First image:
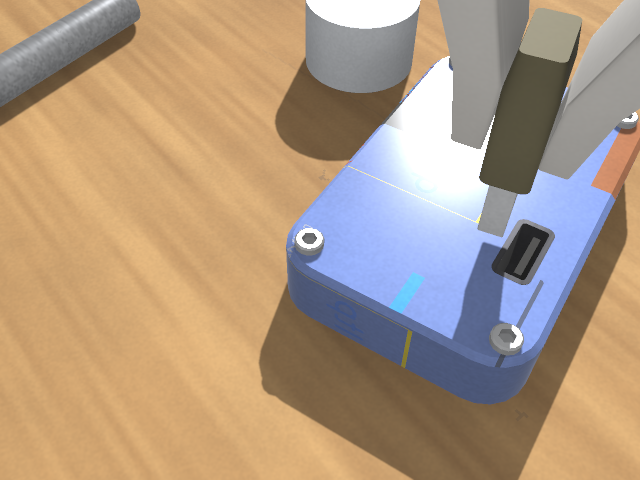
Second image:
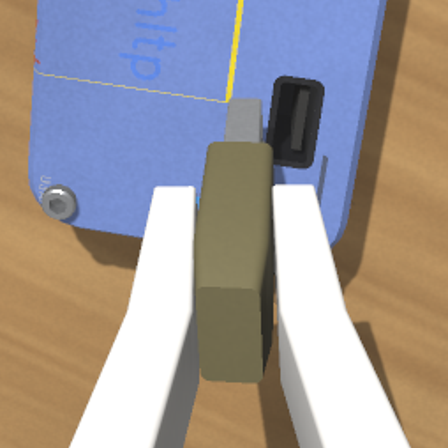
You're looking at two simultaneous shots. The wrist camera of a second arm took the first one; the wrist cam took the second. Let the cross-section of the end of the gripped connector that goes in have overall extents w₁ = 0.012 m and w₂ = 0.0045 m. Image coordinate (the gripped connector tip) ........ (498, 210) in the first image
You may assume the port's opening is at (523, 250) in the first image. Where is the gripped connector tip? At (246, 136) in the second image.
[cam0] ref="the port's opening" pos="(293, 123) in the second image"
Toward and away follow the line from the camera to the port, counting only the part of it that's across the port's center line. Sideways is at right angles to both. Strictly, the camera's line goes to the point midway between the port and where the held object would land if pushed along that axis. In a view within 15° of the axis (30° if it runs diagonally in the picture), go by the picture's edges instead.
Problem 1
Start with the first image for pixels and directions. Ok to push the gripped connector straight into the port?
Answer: No. Twist the gripped connector 8.8° clockwise, as seen from its back end. Move the gripped connector 6.4 mm to the right and 1.7 mm nearer to the camera. Then slide it straight in.
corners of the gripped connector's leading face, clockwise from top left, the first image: (494, 184), (518, 191), (502, 238), (476, 230)
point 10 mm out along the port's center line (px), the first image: (537, 213)
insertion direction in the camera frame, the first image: [0.00, 0.64, 0.77]
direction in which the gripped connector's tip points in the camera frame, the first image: [0.00, 0.64, 0.77]
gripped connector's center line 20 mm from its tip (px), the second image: (238, 232)
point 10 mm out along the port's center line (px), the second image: (293, 164)
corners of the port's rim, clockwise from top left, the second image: (281, 81), (318, 86), (306, 163), (270, 158)
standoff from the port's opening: 6.1 mm
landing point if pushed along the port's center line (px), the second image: (248, 111)
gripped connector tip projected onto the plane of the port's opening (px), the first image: (491, 233)
